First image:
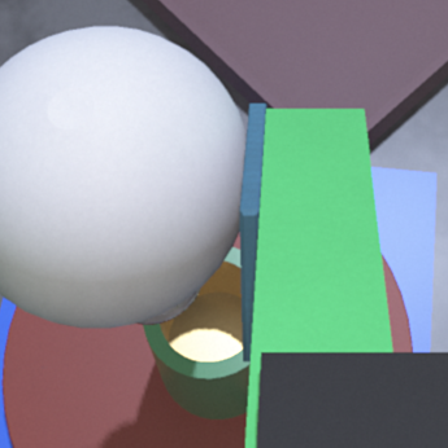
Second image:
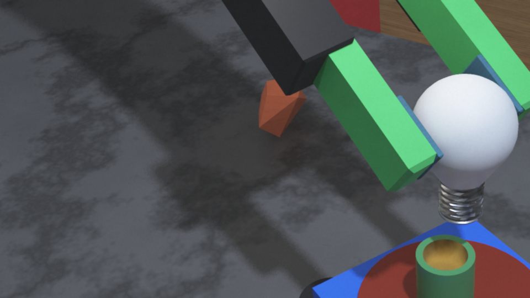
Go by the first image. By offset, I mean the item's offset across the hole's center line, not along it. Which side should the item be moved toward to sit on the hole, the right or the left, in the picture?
right

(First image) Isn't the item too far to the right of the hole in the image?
No

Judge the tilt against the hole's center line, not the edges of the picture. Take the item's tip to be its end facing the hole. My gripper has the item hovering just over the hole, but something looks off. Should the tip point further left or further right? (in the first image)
Further left.

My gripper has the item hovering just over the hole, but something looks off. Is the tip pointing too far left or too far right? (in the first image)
Too far right.

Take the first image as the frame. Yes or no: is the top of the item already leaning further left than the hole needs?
yes
